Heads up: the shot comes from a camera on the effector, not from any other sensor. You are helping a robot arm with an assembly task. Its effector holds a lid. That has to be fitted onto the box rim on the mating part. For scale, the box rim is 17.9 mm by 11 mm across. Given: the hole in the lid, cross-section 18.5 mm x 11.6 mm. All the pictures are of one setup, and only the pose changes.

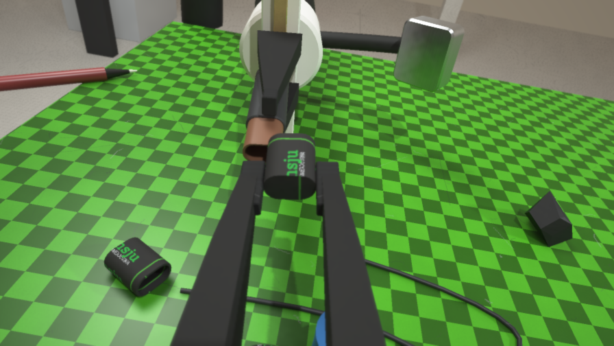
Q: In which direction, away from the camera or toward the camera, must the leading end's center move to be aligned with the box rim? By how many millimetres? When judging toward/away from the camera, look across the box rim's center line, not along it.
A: away, 7.2 mm
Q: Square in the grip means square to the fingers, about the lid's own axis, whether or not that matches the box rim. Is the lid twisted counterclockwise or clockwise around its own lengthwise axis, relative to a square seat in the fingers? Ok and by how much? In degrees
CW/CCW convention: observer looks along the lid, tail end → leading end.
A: 0°
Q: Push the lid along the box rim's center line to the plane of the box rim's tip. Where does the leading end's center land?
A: [291, 144]

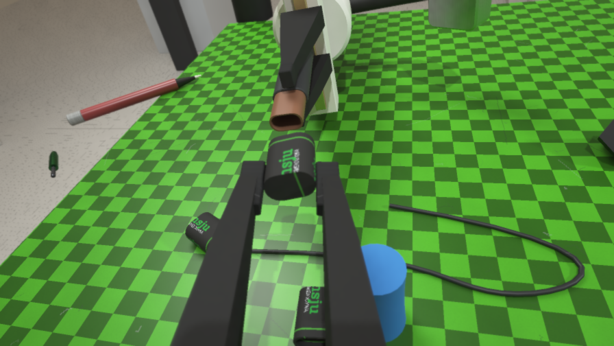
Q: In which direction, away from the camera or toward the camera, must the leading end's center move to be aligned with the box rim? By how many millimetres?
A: away, 9.3 mm
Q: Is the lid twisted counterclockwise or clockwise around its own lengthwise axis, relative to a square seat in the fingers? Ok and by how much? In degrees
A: counterclockwise, 16°
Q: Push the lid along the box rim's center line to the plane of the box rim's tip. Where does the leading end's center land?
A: [297, 109]

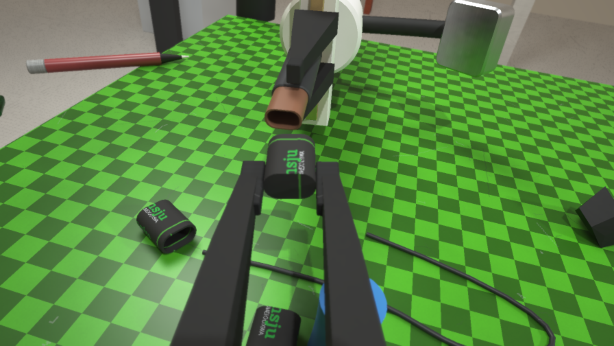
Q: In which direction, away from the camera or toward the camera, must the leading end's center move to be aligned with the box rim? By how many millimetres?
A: toward, 3.6 mm
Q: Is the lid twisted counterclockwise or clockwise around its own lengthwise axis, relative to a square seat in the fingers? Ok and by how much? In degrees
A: counterclockwise, 1°
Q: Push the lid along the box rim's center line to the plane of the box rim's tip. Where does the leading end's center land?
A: [296, 130]

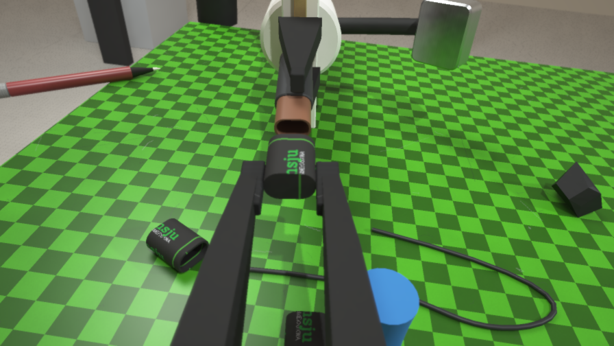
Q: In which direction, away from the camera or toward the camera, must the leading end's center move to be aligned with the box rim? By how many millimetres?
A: 0.0 mm
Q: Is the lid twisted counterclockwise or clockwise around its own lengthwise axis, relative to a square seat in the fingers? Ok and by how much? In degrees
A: 0°
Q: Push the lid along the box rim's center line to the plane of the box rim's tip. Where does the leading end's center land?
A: [292, 128]

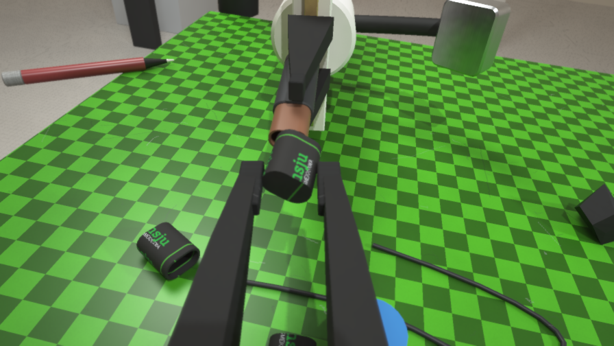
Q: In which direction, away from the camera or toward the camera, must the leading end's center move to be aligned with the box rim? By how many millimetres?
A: toward, 0.7 mm
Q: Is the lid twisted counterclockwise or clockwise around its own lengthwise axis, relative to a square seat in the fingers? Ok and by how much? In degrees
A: clockwise, 28°
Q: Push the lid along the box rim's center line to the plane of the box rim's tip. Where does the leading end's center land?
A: [299, 143]

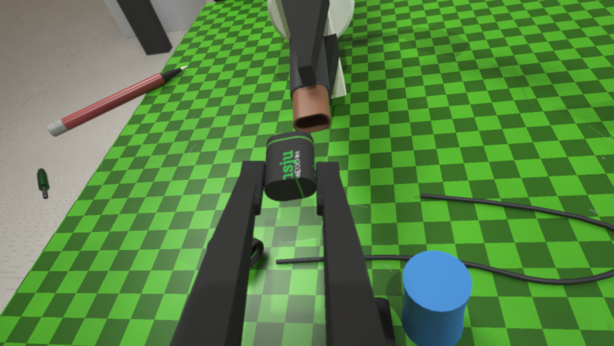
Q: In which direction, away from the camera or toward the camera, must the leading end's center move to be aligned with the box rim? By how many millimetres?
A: toward, 1.2 mm
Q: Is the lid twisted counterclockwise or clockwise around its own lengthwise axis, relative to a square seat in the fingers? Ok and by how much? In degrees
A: counterclockwise, 14°
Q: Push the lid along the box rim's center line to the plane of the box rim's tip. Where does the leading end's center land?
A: [290, 126]

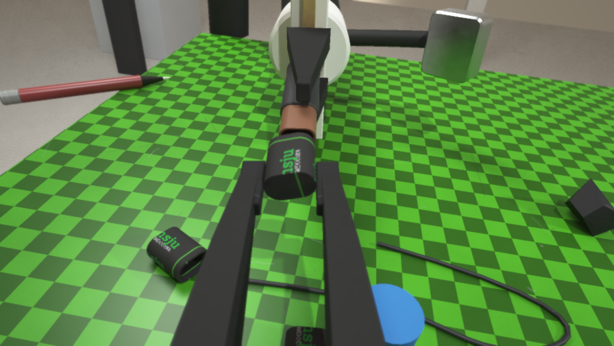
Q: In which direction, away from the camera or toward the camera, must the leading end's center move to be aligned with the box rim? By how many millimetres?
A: away, 0.9 mm
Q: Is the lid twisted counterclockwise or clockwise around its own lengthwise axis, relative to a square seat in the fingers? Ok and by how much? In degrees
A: counterclockwise, 13°
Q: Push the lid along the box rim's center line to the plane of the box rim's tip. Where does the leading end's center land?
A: [292, 135]

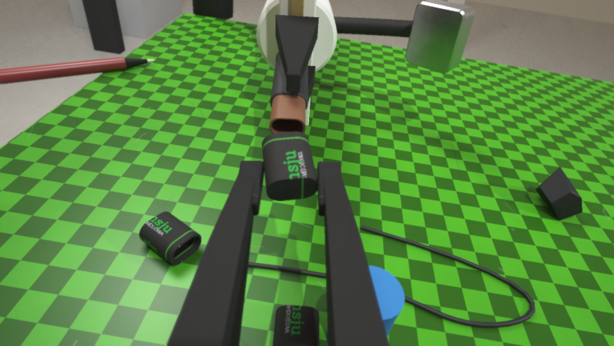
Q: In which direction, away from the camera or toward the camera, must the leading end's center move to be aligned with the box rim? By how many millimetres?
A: away, 4.2 mm
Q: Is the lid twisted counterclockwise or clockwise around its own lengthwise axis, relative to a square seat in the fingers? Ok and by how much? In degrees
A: clockwise, 1°
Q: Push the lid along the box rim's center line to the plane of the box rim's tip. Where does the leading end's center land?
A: [287, 120]
